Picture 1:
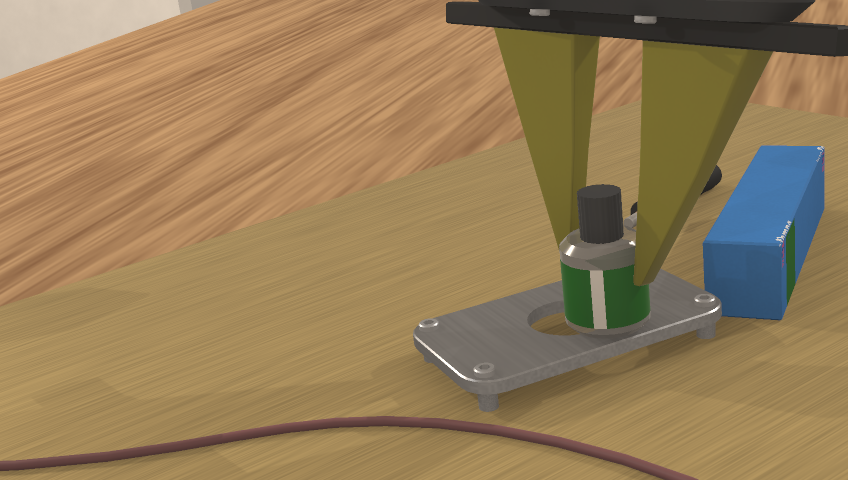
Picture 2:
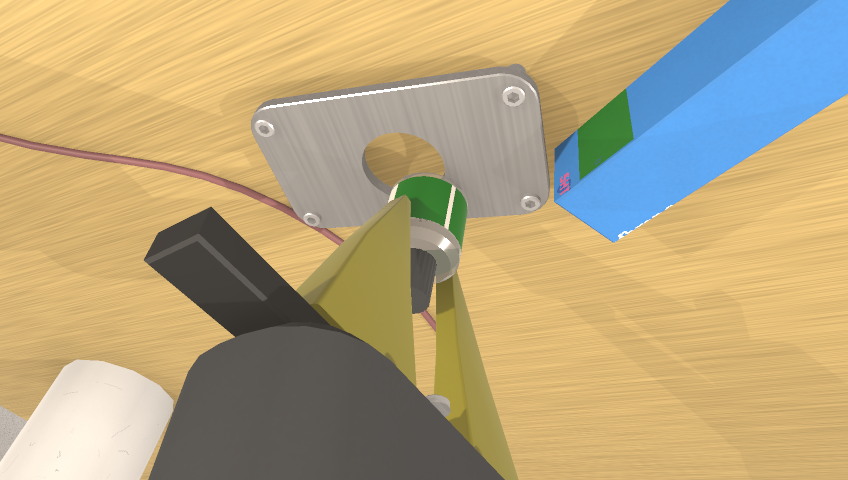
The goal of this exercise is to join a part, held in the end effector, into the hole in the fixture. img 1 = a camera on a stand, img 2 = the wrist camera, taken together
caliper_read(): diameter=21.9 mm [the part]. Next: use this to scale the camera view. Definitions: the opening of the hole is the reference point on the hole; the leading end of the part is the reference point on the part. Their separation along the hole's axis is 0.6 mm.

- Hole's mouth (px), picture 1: (569, 316)
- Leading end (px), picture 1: (608, 323)
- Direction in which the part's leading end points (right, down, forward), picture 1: [0.12, 0.93, 0.34]
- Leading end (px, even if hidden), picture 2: (430, 198)
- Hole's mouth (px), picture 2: (403, 167)
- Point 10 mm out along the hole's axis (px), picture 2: (396, 192)
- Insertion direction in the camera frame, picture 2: [0.16, -0.72, 0.68]
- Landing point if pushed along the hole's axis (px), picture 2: (430, 196)
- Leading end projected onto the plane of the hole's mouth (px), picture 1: (608, 325)
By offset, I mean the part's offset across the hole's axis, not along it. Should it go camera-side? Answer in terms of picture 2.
Yes.
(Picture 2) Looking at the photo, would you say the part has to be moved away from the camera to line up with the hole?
No
